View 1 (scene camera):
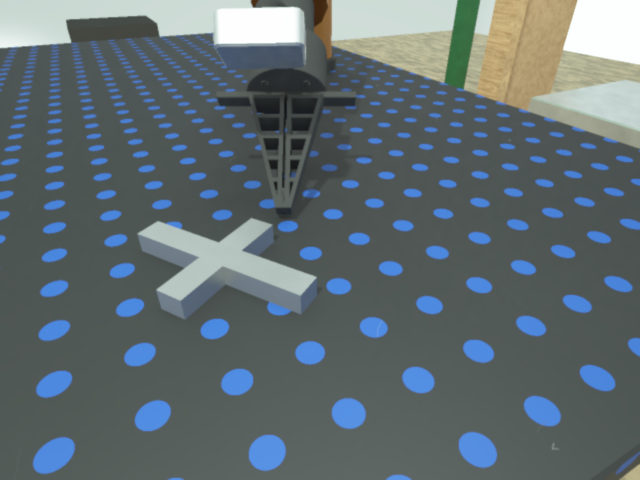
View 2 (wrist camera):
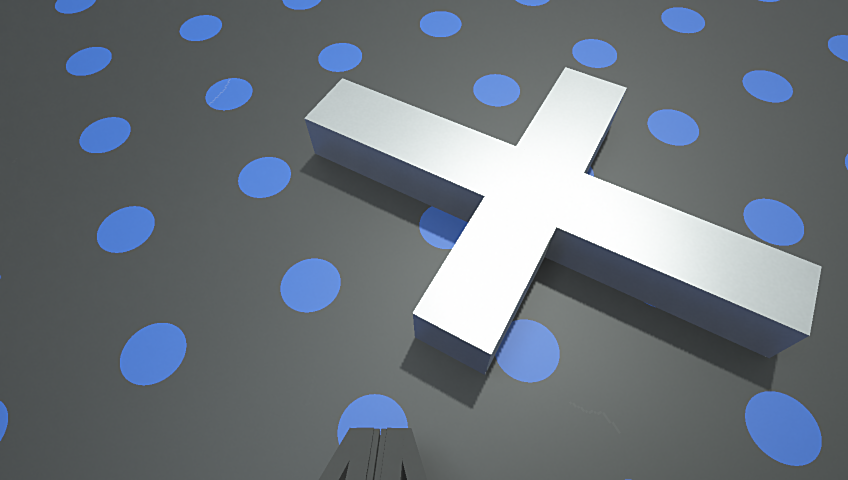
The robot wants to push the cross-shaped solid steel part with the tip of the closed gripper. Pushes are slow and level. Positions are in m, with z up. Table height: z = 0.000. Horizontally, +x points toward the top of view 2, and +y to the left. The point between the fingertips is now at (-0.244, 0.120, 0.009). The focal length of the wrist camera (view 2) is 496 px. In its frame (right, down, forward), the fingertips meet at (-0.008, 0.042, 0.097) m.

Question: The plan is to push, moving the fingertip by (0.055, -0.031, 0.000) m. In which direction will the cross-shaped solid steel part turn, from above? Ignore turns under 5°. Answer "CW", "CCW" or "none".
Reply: none
